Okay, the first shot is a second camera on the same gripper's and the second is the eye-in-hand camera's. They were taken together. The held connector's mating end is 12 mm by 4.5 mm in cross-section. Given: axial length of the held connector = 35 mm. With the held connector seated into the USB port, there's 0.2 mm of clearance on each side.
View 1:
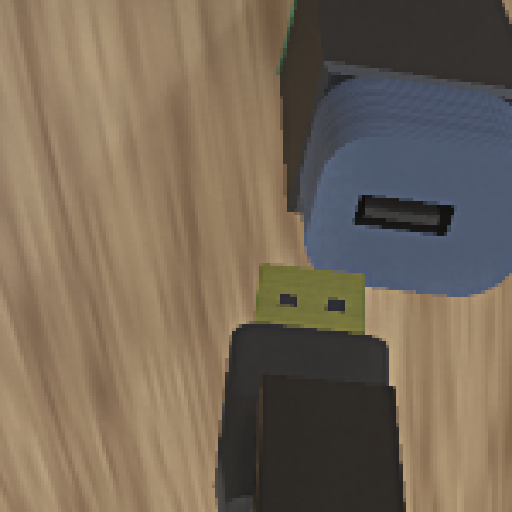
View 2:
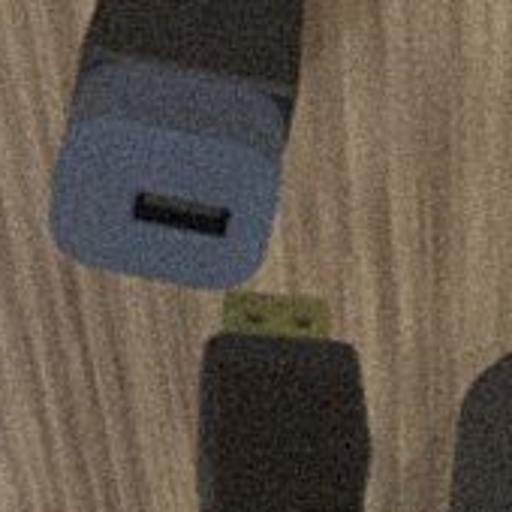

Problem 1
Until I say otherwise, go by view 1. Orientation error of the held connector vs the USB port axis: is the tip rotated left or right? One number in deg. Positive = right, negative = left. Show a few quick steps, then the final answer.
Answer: Tip at (311, 280)
10 mm back along its center line: (307, 344)
If it were straight, that would be at (315, 339)
The difference has a component of 8.2 px left
At about 9.18 px/mm, that's 8.2 / 9.18 = 0.9 mm
Its tail end leans asin(0.9 / 10) = 5° that way, so its tip points right
So: 5

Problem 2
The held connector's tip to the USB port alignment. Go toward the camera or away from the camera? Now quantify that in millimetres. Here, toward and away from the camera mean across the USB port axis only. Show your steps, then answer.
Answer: View 1: tip at (311, 280), USB port at (404, 215)
View 2: tip at (274, 308), USB port at (180, 214)
Let g be the gap along the axis, d the offset away from view 1's camera, and s the offset to the right in view 1
s ≈ -12.1 mm
In view 1 it looks 5.6 mm out along the axis: 0.61 g + 0.79 d + 0.05 s = 5.6
In view 2 it looks 8.9 mm out along the axis: 0.6 g - 0.77 d + 0.23 s = 8.9
Solving: g = 14.8 mm, d = -3.6 mm
So: away, 3.6 mm
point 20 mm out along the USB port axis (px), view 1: (422, 320)
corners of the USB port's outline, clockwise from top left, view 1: (360, 193), (456, 206), (446, 235), (352, 224)
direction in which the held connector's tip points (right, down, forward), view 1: [0.03, -0.52, 0.85]
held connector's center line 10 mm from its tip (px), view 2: (277, 359)
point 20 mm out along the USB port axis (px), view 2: (162, 317)
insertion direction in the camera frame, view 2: [0.05, -0.43, 0.90]
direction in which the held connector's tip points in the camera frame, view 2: [-0.03, -0.35, 0.93]
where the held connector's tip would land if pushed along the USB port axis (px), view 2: (279, 232)
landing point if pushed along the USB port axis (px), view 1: (305, 204)

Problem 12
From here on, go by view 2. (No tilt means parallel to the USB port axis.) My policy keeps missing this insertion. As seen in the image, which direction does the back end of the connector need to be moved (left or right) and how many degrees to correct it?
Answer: Left, 4 degrees

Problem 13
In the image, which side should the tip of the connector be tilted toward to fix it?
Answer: Right

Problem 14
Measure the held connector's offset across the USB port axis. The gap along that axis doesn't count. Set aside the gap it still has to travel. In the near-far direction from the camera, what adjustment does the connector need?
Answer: Move it nearer the camera.

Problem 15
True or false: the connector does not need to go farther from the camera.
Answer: True
